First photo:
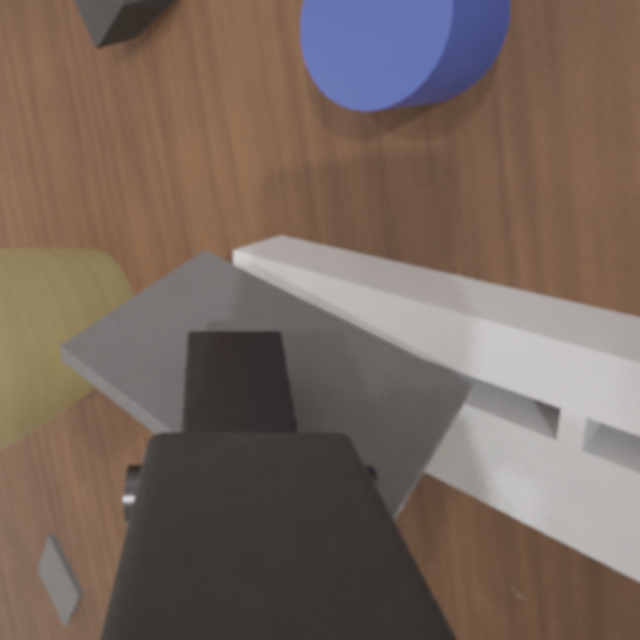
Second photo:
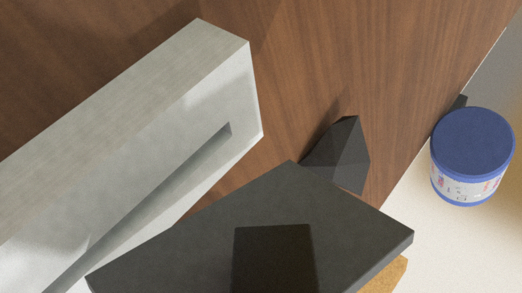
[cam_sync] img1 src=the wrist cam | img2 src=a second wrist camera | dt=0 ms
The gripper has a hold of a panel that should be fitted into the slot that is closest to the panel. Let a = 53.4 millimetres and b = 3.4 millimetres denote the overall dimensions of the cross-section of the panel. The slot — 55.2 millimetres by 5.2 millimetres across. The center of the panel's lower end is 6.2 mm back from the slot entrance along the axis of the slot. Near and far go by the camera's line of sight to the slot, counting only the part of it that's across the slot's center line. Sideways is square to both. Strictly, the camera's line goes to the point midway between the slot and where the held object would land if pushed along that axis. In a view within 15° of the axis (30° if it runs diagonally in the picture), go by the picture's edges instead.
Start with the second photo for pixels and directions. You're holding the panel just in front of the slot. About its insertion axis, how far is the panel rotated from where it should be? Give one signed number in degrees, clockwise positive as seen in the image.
+14°
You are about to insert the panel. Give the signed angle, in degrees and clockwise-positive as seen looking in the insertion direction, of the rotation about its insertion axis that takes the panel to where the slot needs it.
-14°
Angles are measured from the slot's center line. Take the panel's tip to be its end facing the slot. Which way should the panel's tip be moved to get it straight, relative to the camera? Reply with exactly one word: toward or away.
toward
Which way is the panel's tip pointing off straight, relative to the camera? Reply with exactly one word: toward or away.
away
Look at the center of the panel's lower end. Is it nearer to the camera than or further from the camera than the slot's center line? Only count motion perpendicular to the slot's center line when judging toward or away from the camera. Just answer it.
further
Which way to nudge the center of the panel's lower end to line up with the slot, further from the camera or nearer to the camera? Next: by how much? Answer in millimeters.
10 mm nearer
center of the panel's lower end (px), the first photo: [318, 313]
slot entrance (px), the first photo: [383, 358]
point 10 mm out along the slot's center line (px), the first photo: [349, 379]
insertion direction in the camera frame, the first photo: [0.75, -0.21, 0.63]
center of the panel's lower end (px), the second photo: [201, 214]
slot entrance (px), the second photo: [140, 212]
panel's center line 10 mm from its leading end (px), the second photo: [229, 238]
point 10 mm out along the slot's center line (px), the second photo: [173, 238]
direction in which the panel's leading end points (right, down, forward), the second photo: [-0.65, -0.38, 0.66]
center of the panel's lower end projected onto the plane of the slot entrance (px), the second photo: [182, 200]
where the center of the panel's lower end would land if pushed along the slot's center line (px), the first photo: [339, 303]
